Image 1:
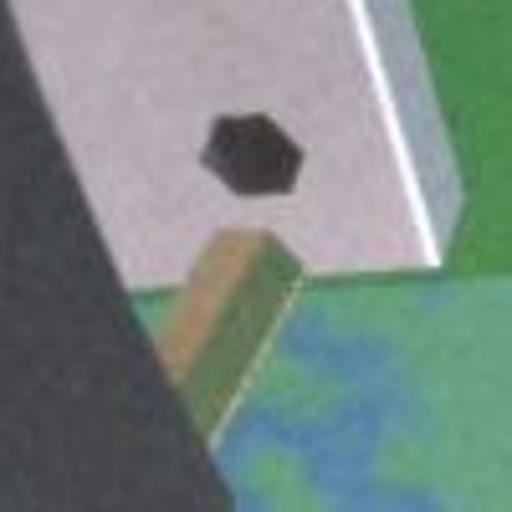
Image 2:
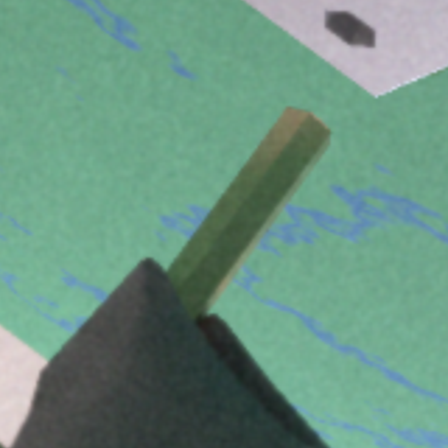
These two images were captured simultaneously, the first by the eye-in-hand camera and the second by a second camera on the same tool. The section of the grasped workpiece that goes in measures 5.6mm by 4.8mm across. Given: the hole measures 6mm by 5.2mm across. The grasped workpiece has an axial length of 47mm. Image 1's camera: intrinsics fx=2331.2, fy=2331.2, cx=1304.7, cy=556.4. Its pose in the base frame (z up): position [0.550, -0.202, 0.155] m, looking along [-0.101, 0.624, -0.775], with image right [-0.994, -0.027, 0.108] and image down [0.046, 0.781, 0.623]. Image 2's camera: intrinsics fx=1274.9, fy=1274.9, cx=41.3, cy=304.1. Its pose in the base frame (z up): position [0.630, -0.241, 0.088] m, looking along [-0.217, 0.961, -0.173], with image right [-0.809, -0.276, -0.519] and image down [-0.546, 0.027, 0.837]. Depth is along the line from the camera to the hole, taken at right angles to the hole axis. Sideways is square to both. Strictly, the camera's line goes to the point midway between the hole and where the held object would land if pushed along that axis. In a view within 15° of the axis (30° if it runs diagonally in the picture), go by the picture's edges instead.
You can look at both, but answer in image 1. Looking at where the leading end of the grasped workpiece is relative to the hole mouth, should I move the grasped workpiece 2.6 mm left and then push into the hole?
No. Tilt the grasped workpiece's back end 3° right and 4° to the near side, pivoting on its tip. Turn it 2° counterclockwise, as seen from its back end. Then make that move, and guide it straight in.
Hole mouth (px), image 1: [251, 155]
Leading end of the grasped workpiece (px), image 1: [256, 262]
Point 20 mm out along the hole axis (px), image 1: [154, 350]
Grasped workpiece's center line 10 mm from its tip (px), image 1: [194, 371]
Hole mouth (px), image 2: [349, 29]
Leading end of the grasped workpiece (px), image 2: [310, 123]
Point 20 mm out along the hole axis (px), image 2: [244, 205]
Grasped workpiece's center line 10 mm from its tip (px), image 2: [249, 206]
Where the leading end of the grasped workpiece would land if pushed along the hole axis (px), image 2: [356, 45]
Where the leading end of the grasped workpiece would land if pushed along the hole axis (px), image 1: [294, 180]

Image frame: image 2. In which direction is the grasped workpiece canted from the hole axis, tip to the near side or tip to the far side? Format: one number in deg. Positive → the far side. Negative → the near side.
0
